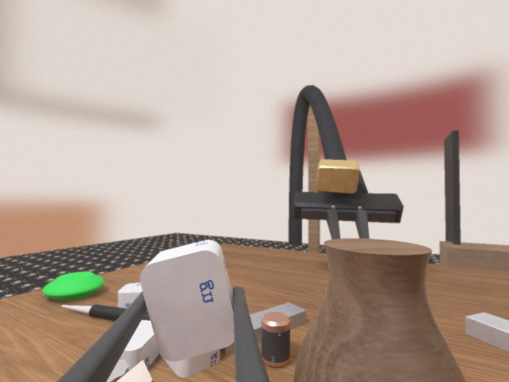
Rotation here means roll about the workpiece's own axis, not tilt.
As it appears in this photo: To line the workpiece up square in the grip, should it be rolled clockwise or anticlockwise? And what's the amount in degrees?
Clockwise, 13.9°
